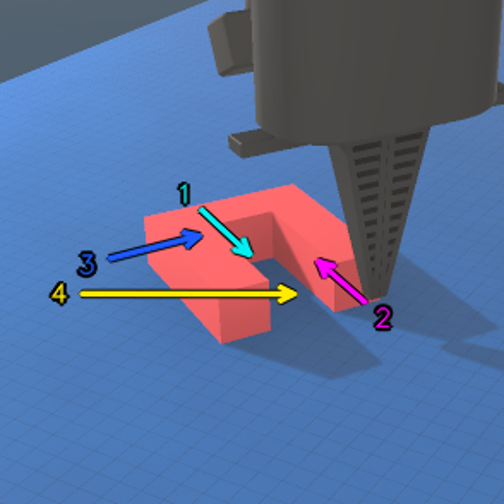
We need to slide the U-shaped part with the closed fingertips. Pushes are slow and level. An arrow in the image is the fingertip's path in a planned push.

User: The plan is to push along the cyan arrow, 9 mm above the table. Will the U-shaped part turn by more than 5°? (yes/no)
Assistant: no
